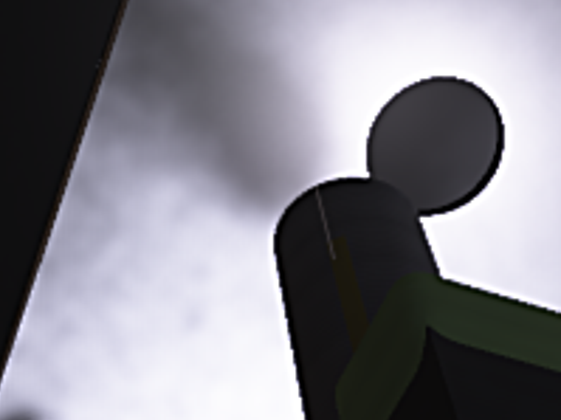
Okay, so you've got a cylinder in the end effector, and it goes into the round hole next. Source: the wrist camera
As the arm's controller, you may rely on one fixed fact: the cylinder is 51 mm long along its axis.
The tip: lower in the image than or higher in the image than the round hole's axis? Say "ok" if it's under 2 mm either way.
lower
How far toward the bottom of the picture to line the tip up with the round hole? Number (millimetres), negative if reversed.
-5
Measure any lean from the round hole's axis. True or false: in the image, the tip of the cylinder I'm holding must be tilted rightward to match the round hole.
False
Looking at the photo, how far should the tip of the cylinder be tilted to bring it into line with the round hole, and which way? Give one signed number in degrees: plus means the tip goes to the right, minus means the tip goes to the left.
-8°
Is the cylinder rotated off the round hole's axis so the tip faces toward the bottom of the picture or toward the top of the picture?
up
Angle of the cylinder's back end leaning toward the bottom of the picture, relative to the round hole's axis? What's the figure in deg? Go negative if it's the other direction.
12
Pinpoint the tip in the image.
[347, 240]
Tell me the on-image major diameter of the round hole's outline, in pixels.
149 px
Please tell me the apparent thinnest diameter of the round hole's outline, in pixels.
131 px
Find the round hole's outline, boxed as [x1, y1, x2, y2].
[364, 75, 505, 215]
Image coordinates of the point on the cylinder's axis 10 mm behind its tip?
[368, 317]
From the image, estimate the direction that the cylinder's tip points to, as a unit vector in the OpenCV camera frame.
[-0.04, -0.49, 0.87]
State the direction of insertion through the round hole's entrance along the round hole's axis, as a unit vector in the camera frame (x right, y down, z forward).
[-0.18, -0.29, 0.94]
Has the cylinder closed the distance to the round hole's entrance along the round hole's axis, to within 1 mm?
no
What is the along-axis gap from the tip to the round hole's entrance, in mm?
7 mm
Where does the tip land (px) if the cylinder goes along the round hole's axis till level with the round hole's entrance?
[323, 211]
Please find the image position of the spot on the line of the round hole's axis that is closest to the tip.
[466, 171]
